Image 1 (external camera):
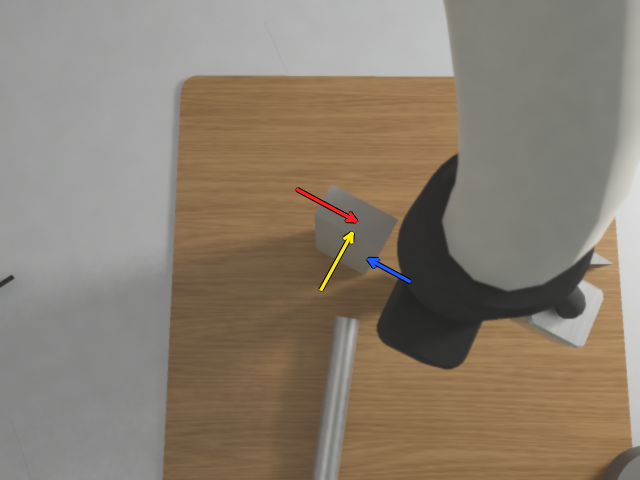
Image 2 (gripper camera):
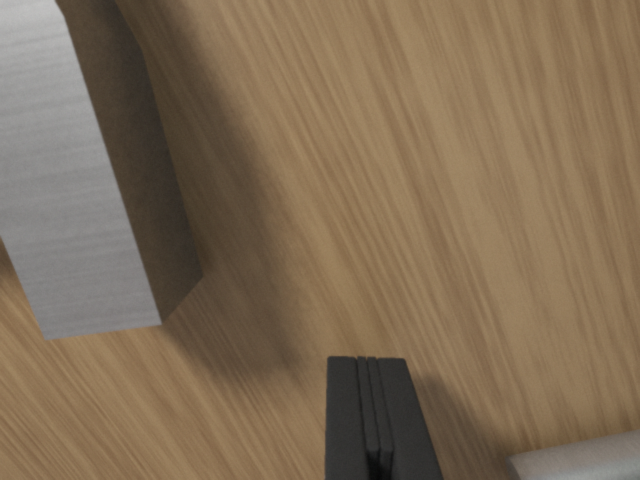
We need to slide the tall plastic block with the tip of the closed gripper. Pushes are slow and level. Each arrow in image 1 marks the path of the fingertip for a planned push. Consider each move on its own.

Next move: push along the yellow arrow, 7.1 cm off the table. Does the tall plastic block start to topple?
Yes

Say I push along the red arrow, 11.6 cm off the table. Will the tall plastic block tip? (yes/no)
yes
